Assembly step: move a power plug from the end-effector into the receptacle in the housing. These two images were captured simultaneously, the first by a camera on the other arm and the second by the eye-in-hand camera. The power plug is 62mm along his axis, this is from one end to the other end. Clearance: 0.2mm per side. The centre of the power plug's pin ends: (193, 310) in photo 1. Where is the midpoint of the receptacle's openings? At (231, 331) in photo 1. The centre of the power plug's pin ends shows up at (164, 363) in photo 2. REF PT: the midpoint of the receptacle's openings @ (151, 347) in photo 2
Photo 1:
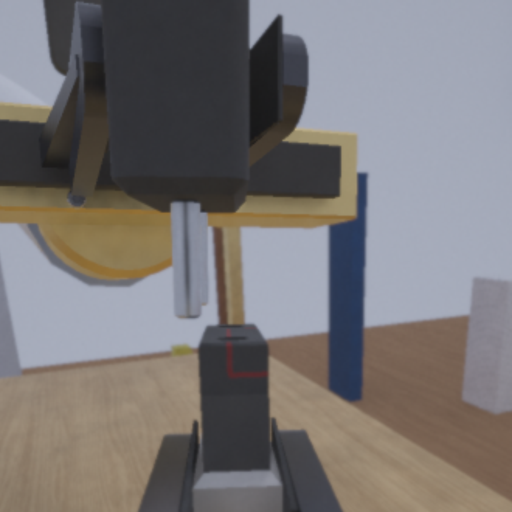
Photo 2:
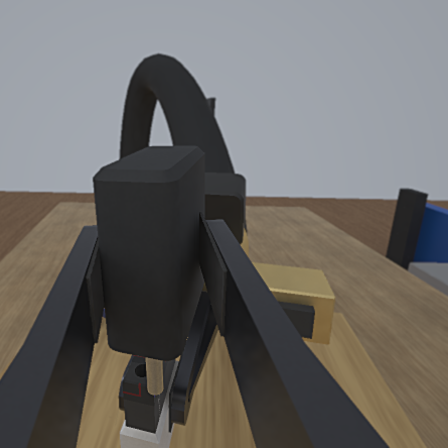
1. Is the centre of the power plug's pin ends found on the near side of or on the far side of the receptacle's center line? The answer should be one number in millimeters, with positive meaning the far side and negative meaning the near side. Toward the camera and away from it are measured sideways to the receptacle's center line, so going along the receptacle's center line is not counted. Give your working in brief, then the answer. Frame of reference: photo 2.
Photo 2: tip at (164, 363), receptacle at (151, 347)
Photo 1: tip at (193, 310), receptacle at (231, 331)
Let g be the gap along the axis, d the offset away from photo 2's camera, and s the offset to the right in photo 2
s ≈ 4.0 mm
In photo 2 it looks -4.6 mm out along the axis: 0.72 g + 0.69 d - 0.02 s = -4.6
In photo 1 it looks 3.8 mm out along the axis: 0.99 g - 0.1 d - 0.03 s = 3.8
Solving: g = 3.0 mm, d = -9.7 mm
Answer: -9.7
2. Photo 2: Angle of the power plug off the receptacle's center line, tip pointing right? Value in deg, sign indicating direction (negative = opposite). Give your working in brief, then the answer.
Tip at (164, 363)
50 mm back along its center line: (158, 201)
If it were straight, that would be at (161, 204)
The difference has a component of 2.4 px left
At about 3.99 px/mm, that's 2.4 / 3.99 = 0.6 mm
Its rear end leans asin(0.6 / 50) = 1° that way, so its tip points right
Answer: 1
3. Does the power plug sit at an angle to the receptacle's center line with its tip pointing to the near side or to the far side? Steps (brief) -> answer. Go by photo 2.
If it were straight, the power plug would be seen about 44° from end-on
It's seen about 47° from end-on
Its rear end leans 47 - 44 = 3° to the far side, so its tip points to the near side
Answer: Near side
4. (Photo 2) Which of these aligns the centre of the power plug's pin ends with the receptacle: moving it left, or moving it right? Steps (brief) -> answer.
Tip at (164, 363), receptacle at (151, 347)
Gap along the axis ≈ 3.0 mm
Pushed straight in, it lands at (165, 371)
Its miss has a component of 12.7 px right
Scale that way ≈ 3.2 px/mm
Offset = 12.7 / 3.2 = 4.0 mm
Answer: Left
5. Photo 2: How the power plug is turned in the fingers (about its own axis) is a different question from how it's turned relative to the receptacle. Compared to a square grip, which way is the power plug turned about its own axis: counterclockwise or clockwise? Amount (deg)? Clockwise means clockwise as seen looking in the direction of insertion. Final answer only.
Clockwise, 19°
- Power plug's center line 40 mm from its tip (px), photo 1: (187, 50)
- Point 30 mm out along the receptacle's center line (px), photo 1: (225, 129)
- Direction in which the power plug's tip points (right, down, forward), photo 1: [0.00, 0.96, 0.26]
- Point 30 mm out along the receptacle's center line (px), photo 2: (148, 266)
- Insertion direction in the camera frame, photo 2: [0.02, 0.95, 0.32]
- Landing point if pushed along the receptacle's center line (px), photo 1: (194, 328)
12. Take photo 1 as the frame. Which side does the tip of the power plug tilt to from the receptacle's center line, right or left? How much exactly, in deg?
Left, 1°
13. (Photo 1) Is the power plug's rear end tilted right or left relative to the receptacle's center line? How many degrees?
Right, 1°
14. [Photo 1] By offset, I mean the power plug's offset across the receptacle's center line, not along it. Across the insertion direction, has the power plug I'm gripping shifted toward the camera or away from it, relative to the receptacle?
It has shifted away from the camera.
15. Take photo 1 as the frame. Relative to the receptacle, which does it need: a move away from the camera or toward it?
toward
